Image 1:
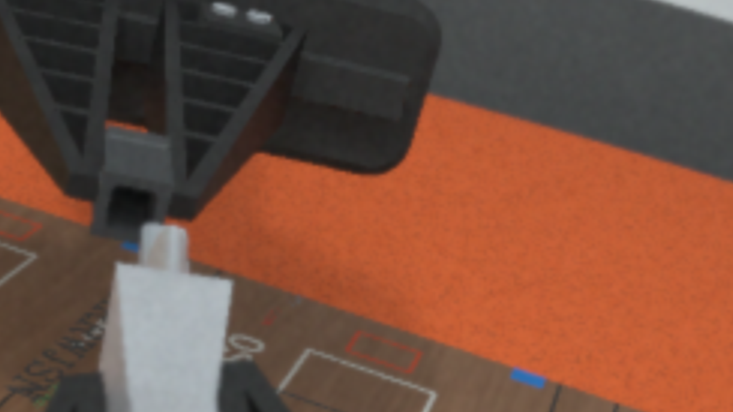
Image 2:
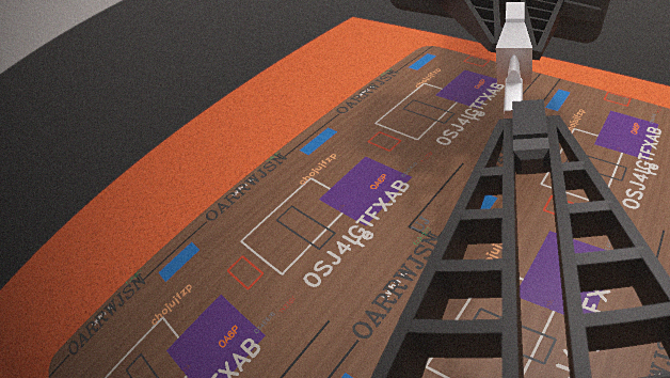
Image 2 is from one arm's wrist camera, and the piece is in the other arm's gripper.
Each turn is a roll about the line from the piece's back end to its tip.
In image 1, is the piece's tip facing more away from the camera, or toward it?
away
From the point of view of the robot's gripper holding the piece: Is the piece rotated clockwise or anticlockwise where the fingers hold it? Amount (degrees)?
14° clockwise
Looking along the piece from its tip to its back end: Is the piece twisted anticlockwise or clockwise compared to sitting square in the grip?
anticlockwise
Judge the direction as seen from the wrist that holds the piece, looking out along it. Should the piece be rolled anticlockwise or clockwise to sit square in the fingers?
anticlockwise
